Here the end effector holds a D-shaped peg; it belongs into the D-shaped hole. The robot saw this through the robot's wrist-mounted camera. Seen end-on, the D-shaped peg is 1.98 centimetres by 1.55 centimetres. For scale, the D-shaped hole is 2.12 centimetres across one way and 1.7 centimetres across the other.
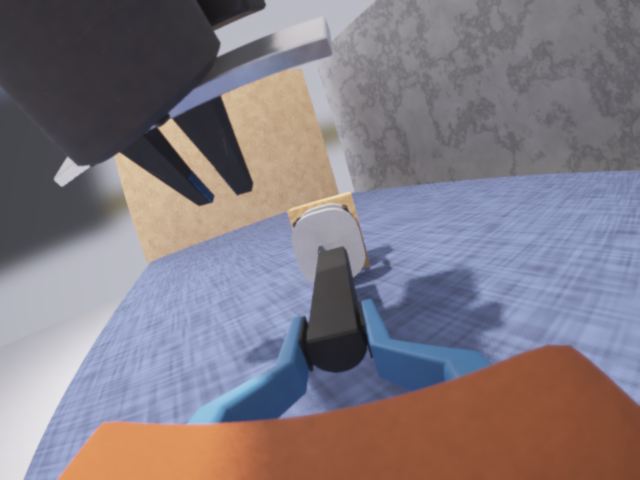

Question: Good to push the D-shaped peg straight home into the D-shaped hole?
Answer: Yes. It's lined up and straight, so push it straight in.
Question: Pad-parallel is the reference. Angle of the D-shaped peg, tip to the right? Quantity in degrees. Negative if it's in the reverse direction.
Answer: 0
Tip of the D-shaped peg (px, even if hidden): x=333, y=257
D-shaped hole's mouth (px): x=333, y=251
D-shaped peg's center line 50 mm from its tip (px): x=334, y=285
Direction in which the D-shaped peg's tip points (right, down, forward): [0.03, -0.22, 0.97]
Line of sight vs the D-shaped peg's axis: 16°
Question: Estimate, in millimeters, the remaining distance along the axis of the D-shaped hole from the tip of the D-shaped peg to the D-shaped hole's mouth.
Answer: Hard to tell at this size: roughly 0 to 21 mm. A closer look would settle it.
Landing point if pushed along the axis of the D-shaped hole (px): x=332, y=251
